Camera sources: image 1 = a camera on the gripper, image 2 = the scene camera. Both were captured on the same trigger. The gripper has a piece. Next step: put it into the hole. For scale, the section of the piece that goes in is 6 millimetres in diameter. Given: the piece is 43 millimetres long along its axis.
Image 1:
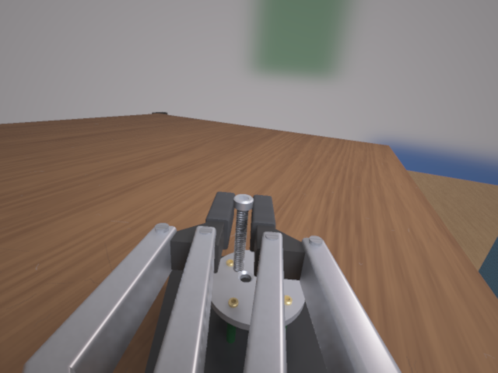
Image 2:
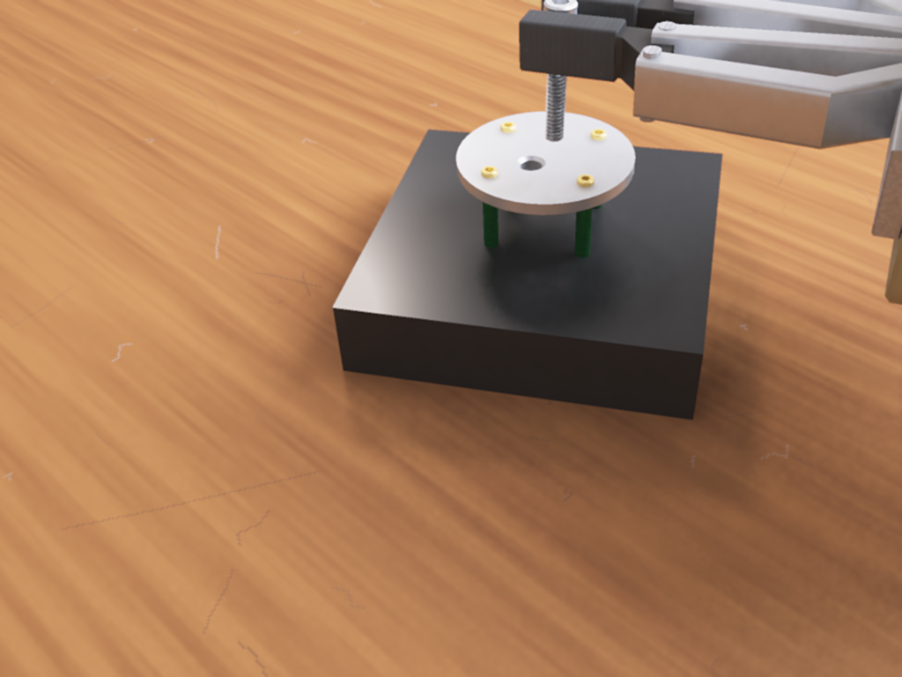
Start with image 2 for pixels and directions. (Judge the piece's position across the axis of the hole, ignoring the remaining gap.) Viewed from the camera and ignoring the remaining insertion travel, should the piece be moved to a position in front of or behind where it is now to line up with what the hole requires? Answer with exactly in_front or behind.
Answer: behind
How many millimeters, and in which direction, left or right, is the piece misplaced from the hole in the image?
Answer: 7.1 mm, right
